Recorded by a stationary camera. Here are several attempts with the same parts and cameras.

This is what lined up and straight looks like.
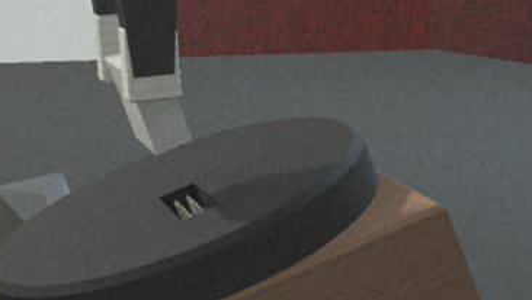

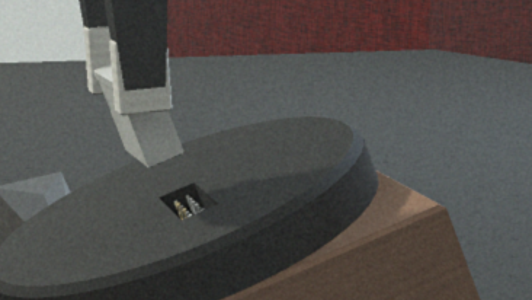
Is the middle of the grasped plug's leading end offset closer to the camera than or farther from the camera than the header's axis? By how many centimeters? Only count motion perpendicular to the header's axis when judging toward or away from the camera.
0.02 cm closer

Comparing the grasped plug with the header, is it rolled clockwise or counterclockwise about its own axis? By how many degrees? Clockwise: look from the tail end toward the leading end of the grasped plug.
2° counterclockwise

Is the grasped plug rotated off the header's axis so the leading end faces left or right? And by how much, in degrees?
0°
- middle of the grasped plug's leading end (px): (154, 152)

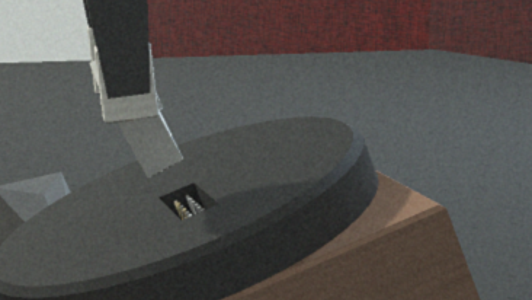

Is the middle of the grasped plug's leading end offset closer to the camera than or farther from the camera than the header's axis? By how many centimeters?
0.45 cm closer

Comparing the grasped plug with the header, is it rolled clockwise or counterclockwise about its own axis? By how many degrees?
7° clockwise

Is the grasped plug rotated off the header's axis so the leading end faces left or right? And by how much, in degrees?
7° right
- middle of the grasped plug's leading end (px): (156, 148)

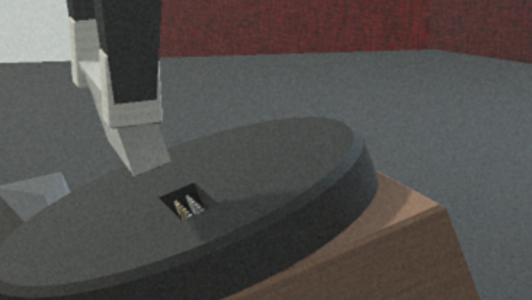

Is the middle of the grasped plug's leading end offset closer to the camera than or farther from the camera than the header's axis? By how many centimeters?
0.64 cm closer

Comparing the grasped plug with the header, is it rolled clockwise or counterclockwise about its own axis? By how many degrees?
0°

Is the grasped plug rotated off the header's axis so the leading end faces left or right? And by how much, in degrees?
2° left
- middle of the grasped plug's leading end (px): (139, 151)

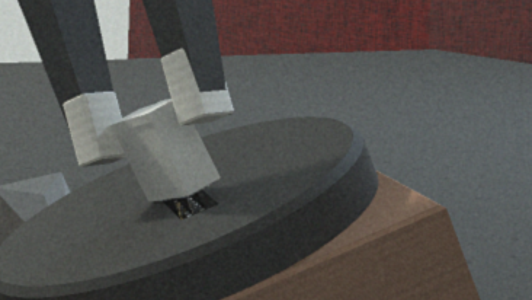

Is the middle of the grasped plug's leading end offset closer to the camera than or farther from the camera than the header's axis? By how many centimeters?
0.01 cm farther

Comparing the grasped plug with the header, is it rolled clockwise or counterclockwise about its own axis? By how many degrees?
15° counterclockwise

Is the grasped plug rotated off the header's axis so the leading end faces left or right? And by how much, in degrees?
5° right
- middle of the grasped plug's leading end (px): (184, 191)

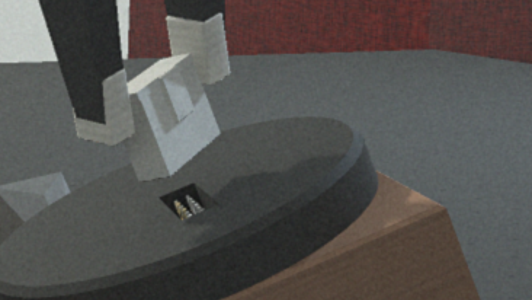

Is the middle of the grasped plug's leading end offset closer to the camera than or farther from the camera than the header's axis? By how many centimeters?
0.01 cm farther

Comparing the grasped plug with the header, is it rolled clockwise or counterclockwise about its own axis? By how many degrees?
43° clockwise

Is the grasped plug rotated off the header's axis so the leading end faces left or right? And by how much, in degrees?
0°
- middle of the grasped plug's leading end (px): (181, 158)

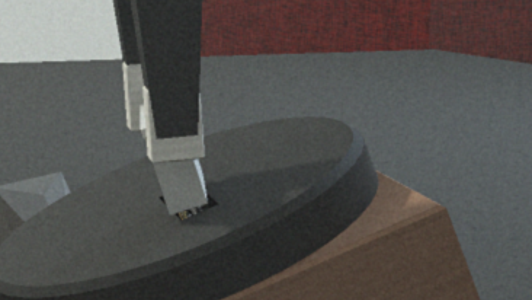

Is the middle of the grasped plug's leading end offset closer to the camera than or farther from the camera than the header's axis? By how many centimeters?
0.23 cm closer

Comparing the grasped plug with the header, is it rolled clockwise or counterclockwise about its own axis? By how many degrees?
11° clockwise

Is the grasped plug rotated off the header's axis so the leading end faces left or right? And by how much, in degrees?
3° left
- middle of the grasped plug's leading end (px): (187, 194)

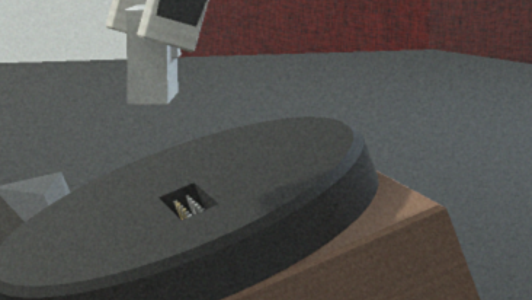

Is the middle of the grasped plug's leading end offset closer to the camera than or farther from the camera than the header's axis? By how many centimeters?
0.69 cm closer

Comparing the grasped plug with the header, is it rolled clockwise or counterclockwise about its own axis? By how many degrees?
17° clockwise

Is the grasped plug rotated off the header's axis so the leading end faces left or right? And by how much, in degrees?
21° left
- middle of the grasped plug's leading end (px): (153, 99)
